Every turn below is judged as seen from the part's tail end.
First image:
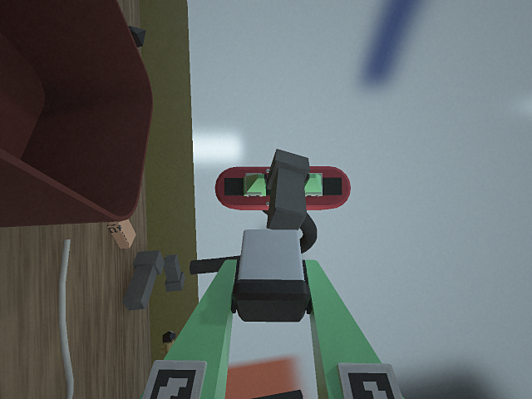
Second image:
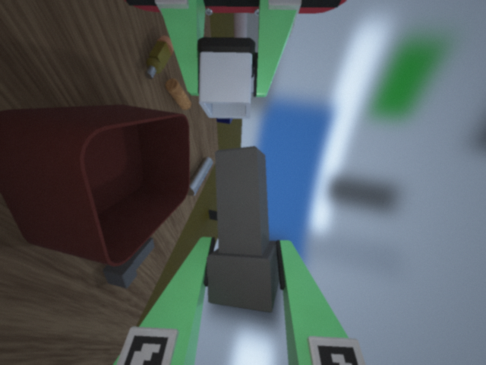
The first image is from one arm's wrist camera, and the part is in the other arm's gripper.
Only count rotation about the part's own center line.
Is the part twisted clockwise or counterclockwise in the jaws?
Counterclockwise
